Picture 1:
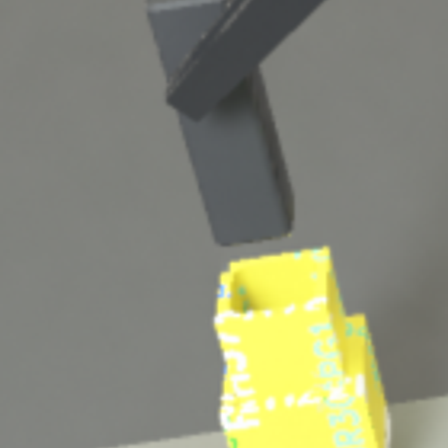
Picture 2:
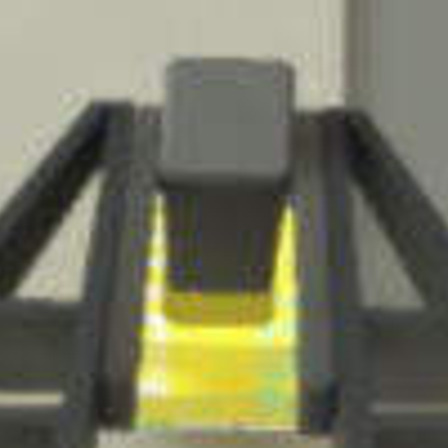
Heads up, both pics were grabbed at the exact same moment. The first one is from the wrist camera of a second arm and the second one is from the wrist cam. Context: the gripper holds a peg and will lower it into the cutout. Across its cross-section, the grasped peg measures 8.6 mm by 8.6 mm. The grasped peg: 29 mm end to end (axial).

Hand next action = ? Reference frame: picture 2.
It's lined up and straight, so slide it straight in.
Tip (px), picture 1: [256, 224]
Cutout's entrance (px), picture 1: [273, 285]
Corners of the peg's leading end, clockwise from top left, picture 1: [224, 212], [291, 201], [289, 236], [220, 247]
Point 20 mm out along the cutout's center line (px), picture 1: [231, 131]
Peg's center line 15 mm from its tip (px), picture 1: [222, 104]
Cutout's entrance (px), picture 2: [220, 269]
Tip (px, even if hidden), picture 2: [221, 242]
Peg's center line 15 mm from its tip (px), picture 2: [225, 183]
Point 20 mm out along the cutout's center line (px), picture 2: [222, 198]
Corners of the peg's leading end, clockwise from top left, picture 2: [175, 194], [271, 197], [268, 290], [170, 288]
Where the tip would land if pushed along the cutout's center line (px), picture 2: [220, 268]
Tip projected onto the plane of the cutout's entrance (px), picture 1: [273, 285]

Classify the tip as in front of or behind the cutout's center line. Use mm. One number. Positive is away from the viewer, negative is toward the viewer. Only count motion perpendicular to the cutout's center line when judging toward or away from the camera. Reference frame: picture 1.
0.0

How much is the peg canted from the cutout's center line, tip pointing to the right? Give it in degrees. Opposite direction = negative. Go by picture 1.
+0.5
